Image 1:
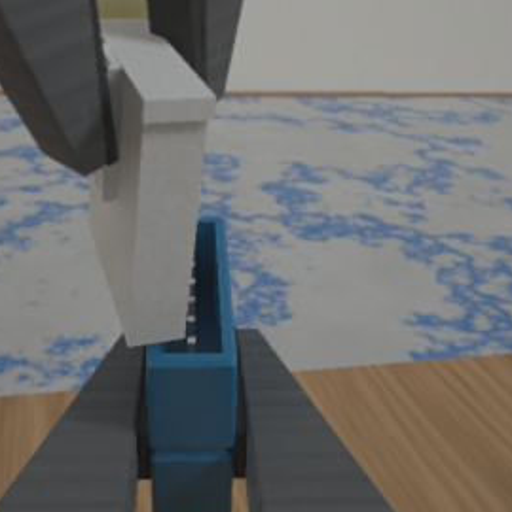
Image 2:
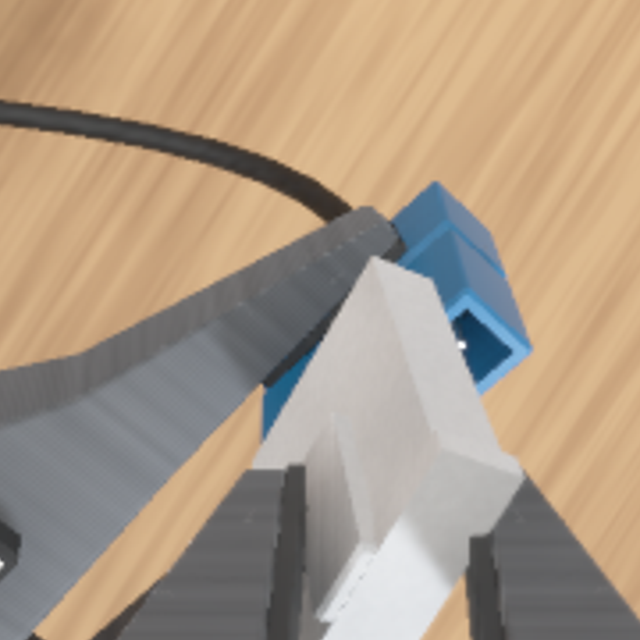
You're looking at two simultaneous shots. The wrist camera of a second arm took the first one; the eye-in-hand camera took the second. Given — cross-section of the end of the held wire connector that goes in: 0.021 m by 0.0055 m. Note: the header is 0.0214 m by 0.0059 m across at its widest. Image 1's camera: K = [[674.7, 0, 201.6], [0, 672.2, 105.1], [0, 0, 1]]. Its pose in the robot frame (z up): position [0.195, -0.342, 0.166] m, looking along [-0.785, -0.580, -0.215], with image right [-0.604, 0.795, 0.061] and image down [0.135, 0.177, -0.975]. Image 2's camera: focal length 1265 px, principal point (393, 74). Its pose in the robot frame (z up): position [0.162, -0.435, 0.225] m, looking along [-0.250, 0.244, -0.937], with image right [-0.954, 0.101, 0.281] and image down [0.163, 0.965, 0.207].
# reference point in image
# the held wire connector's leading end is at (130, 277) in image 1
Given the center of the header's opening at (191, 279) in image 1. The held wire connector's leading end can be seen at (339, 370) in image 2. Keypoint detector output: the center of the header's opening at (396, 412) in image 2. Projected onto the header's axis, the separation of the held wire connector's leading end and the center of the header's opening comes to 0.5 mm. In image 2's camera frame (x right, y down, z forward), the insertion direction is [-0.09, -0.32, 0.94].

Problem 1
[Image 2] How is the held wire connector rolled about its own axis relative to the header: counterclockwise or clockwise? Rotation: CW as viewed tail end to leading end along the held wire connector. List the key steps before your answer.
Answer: Across its leading end, its midline runs from (310, 359) to (369, 381)
Matched to the header, that would run from (316, 351) to (362, 388)
So it's rolled about 18° counterclockwise
So: Counterclockwise
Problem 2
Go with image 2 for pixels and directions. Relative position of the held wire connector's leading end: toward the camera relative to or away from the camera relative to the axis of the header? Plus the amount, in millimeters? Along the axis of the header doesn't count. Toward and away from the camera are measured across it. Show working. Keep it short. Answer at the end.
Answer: Image 2: leading end at (339, 370), header at (396, 412)
Image 1: leading end at (130, 277), header at (191, 279)
Let g be the gap along the axis, d the offset away from image 2's camera, and s the offset to the right in image 2
s ≈ -4.2 mm
In image 2 it looks -4.0 mm out along the axis: 0.56 g + 0.83 d + 0.03 s = -4.0
In image 1 it looks 0.2 mm out along the axis: 0.77 g - 0.39 d + 0.5 s = 0.2
Solving: g = 0.5 mm, d = -5.0 mm
So: 5.0 mm toward
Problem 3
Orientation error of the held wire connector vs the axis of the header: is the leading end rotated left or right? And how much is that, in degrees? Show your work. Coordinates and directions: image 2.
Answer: Leading end at (339, 370)
20 mm back along its center line: (380, 540)
If it were straight, that would be at (353, 533)
The difference has a component of 26.1 px right
At about 15.01 px/mm, that's 26.1 / 15.01 = 1.7 mm
Its tail end leans asin(1.7 / 20) = 5° that way, so its leading end points left
So: 5 degrees left
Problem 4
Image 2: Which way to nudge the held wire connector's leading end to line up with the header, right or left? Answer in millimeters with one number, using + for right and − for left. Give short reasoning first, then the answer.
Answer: Leading end at (339, 370), header at (396, 412)
Gap along the axis ≈ 0.5 mm
Pushed straight in, it lands at (339, 367)
Its miss has a component of 50.7 px left
Scale that way ≈ 12.12 px/mm
Offset = 50.7 / 12.12 = 4.2 mm
So: 4.2
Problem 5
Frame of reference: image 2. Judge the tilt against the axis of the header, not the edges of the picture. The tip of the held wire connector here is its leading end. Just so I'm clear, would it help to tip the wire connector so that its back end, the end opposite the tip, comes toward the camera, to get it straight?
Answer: Yes
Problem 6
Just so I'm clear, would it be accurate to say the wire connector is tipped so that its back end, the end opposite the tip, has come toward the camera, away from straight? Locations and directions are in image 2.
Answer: No
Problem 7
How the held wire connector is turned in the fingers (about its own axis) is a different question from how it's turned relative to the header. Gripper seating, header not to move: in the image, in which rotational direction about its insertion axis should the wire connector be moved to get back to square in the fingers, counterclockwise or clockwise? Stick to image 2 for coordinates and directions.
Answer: Counterclockwise
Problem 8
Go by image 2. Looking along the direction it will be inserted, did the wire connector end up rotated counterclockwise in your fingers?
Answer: No
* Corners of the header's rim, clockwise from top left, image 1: (166, 222), (215, 221), (222, 353), (159, 353)
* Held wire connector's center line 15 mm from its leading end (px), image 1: (138, 153)
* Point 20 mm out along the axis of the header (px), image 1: (190, 113)
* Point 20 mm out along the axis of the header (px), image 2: (421, 579)
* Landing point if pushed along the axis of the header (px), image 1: (131, 280)
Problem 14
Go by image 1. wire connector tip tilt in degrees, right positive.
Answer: -5
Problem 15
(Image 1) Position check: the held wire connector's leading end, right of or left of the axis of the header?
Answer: Left
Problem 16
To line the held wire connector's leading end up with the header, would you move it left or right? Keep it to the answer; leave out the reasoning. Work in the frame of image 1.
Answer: Right
